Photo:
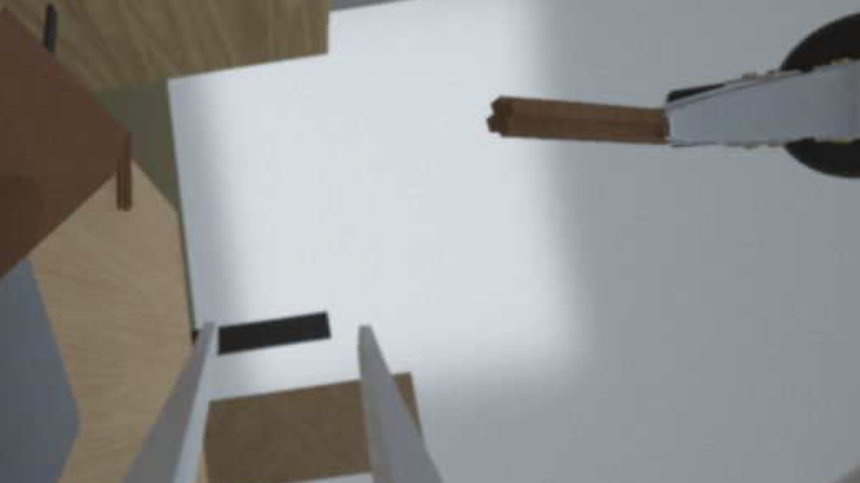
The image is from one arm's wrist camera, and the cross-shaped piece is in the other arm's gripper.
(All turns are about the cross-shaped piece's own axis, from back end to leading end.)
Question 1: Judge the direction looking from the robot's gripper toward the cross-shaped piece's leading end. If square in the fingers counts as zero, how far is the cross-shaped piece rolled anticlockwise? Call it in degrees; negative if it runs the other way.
-22.5
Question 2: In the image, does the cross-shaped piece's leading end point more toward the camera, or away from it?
toward
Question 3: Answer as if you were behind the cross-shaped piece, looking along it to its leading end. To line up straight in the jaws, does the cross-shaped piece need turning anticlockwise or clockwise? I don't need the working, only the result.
anticlockwise
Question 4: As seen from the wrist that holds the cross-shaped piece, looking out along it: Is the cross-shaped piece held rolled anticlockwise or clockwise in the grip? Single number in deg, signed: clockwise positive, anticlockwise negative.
22.5
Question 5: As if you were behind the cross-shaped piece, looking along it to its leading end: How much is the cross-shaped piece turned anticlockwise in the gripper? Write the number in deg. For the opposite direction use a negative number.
-22.5
